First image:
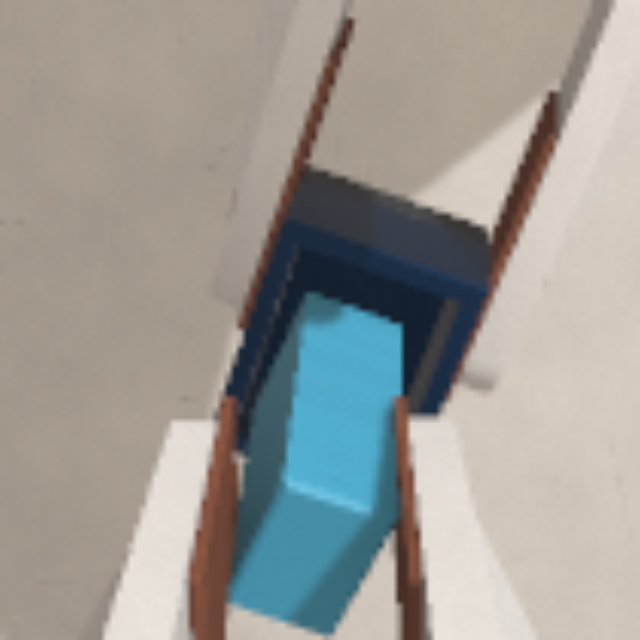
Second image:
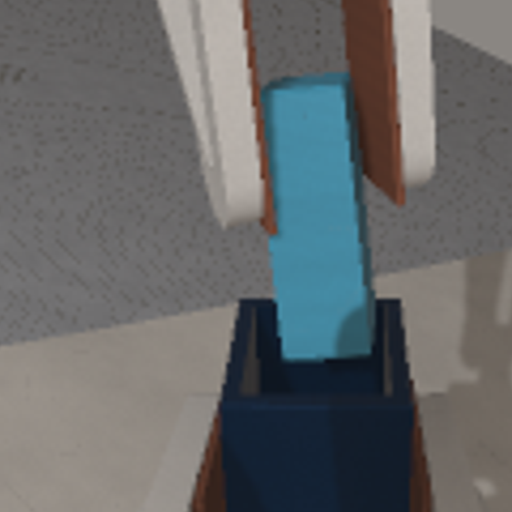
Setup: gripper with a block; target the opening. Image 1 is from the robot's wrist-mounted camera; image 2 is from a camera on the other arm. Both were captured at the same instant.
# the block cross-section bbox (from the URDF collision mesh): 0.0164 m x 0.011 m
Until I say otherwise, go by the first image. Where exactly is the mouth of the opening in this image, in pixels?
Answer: (343, 370)
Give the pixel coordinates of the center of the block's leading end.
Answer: (327, 364)
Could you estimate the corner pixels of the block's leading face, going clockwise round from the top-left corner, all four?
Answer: (311, 294), (395, 325), (343, 430), (261, 401)
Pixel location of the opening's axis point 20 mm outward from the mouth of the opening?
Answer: (325, 445)
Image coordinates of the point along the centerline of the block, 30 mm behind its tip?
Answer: (310, 535)
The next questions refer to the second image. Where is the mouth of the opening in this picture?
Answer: (318, 346)
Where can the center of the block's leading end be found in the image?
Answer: (332, 338)
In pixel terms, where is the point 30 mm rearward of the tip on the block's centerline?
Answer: (307, 114)
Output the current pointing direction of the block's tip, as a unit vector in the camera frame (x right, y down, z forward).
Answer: [0.10, 0.98, 0.19]
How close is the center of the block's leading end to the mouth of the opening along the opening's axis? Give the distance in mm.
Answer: 1.8 mm
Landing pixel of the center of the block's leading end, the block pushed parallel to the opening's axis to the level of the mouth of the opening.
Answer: (333, 349)
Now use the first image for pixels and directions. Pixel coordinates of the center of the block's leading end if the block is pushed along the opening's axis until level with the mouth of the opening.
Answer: (329, 358)
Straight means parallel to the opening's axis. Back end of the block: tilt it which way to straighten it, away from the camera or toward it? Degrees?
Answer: Toward the camera, 9.8°
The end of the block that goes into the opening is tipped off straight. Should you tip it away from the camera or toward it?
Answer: away
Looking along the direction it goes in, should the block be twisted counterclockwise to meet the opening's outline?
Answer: Yes.
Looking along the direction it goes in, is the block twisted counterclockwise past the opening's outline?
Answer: No.
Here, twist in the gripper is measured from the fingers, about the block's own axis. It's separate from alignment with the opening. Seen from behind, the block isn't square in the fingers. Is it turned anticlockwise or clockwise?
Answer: clockwise
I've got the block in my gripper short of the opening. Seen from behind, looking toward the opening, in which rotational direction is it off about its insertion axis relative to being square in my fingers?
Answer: Clockwise
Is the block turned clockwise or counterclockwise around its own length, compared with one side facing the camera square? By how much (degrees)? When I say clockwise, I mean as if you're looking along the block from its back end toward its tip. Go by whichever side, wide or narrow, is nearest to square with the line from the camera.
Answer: clockwise, 17.1 degrees
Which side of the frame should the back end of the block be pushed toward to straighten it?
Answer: Left
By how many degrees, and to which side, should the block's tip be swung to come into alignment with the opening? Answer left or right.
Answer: 5.1 degrees, right
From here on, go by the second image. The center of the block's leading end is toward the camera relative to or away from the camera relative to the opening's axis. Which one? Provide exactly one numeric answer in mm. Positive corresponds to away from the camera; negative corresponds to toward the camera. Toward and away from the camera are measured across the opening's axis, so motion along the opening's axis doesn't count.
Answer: -0.8
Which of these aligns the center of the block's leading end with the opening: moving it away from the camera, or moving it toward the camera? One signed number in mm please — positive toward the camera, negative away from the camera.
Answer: -0.8
